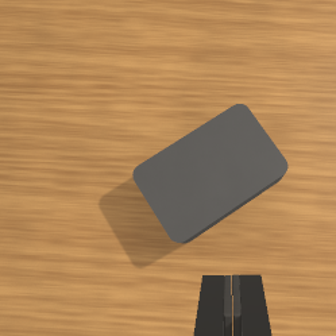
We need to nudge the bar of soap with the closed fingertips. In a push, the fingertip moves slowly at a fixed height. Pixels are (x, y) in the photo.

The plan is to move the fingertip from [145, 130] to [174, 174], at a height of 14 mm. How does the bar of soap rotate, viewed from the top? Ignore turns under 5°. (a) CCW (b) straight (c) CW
a
